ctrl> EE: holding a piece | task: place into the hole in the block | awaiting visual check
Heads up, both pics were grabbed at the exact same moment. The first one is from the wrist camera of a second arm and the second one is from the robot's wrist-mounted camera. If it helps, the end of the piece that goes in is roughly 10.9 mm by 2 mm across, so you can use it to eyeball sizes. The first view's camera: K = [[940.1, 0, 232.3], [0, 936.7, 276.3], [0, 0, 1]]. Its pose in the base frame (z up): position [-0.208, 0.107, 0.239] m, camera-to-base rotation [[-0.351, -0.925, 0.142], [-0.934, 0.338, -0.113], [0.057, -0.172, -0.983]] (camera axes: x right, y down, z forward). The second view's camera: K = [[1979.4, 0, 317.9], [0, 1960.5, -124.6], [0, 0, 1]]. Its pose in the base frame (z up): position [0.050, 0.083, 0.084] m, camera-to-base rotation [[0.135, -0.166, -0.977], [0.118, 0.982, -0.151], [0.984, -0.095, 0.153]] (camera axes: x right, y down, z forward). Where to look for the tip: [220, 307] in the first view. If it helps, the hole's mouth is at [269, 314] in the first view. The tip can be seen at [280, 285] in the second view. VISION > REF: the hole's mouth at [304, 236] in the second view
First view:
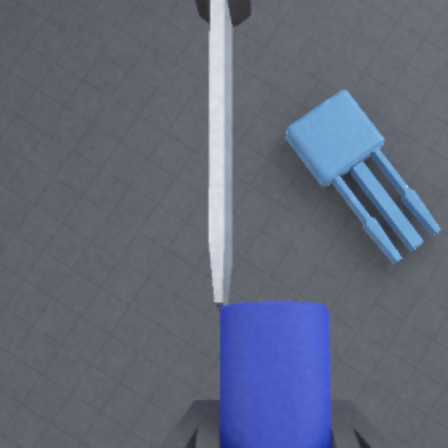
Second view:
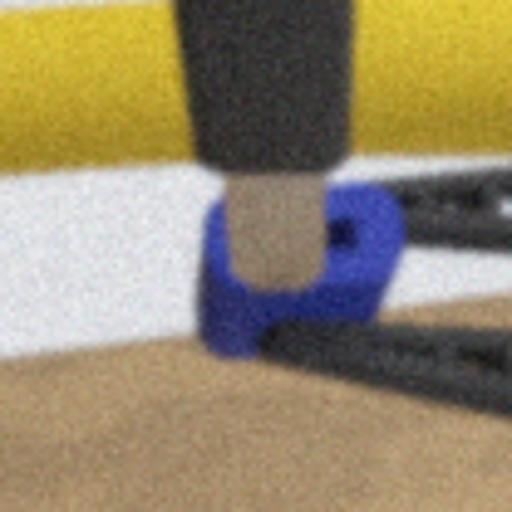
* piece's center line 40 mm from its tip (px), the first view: [221, 44]
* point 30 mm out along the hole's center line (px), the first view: [268, 99]
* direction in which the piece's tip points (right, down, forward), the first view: [0.00, 0.97, -0.26]
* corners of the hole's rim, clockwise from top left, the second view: [250, 223], [355, 217], [359, 249], [253, 256]
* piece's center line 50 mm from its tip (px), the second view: [271, 130]
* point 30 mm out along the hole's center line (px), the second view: [329, 145]
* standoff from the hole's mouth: 1 mm
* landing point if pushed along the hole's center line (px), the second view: [279, 289]
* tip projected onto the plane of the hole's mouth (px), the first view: [220, 317]
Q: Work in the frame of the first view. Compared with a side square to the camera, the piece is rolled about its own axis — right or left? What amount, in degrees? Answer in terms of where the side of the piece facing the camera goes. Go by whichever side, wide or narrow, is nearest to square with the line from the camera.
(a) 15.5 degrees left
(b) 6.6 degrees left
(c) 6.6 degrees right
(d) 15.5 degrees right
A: b
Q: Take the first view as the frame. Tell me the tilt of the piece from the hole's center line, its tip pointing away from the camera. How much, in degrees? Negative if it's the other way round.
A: -5.6
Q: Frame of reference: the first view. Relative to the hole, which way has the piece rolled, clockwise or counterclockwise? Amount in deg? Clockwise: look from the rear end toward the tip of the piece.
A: clockwise, 5.7 degrees
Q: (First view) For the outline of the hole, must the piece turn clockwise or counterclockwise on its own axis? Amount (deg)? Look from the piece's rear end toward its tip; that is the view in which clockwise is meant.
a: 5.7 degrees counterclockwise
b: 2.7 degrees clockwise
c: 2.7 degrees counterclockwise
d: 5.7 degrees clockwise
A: a
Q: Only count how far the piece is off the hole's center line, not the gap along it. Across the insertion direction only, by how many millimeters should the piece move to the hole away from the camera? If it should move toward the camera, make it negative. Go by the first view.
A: -4 mm
